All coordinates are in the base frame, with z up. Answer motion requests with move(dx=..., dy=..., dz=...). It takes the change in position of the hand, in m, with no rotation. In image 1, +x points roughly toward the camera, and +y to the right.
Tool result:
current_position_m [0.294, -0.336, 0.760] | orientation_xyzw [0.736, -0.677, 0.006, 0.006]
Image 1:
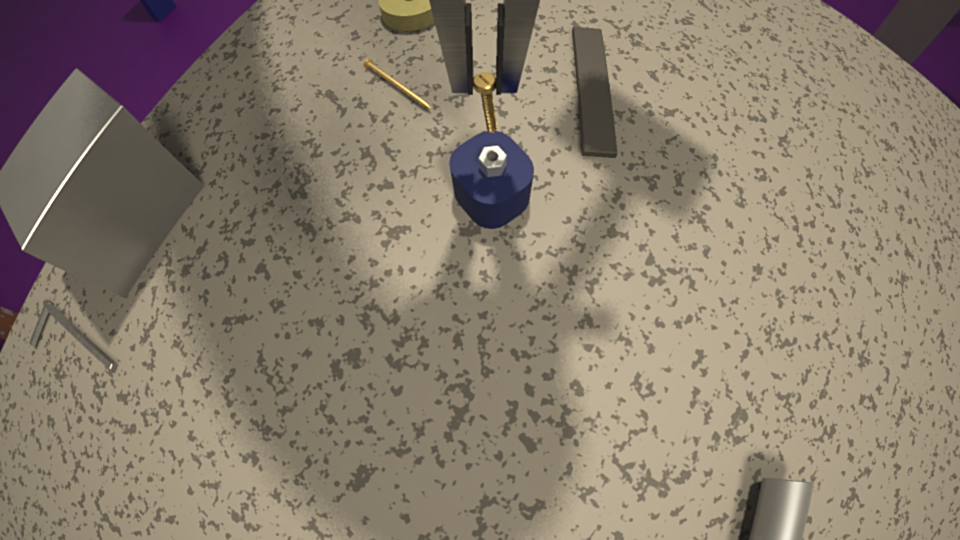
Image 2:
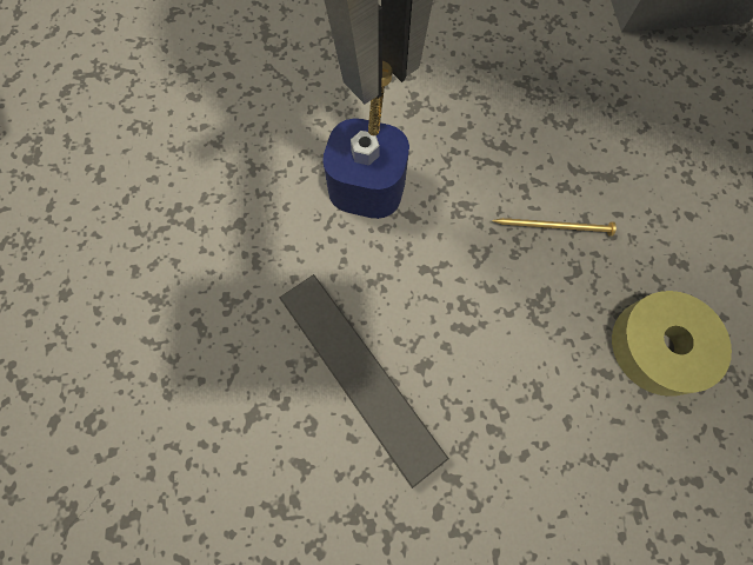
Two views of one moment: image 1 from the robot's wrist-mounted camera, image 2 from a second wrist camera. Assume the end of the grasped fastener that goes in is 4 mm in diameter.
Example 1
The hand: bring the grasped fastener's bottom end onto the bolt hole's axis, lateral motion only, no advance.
move(dx=0.005, dy=0.001, dz=0.000)
